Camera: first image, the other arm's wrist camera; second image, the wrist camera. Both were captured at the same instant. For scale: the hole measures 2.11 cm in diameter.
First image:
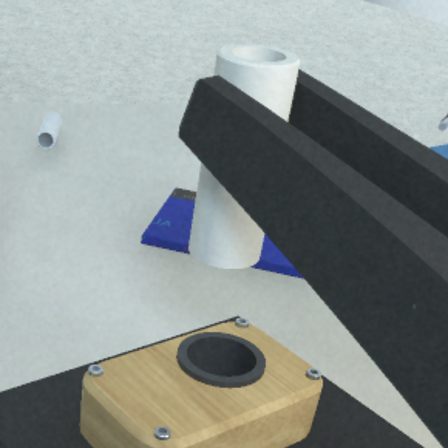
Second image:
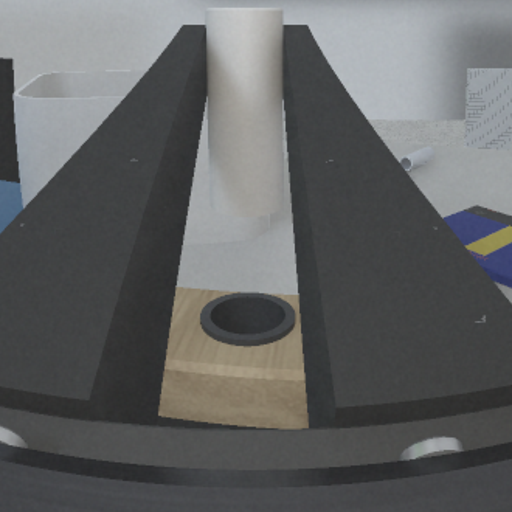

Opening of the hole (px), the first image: [221, 356]
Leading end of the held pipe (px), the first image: [224, 251]
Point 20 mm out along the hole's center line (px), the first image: [232, 298]
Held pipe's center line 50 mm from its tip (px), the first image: [256, 68]
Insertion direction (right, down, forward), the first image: [-0.08, 0.80, 0.59]
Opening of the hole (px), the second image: [247, 314]
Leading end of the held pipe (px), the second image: [246, 203]
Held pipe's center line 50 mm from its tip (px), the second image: [244, 20]
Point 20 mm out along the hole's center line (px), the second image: [246, 252]
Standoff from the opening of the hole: 32.1 mm
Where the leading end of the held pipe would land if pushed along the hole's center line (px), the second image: [249, 303]
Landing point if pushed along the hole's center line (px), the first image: [207, 346]
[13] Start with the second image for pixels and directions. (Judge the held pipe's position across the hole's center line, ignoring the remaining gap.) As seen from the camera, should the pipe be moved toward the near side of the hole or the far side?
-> near
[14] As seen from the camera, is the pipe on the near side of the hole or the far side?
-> far
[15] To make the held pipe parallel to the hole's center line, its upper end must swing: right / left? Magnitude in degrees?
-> Right, 0.2°
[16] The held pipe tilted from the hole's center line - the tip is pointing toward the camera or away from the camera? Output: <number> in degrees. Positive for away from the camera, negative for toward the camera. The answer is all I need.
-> 0.0
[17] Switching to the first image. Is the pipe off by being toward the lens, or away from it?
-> Away from the lens, 3.9 mm.
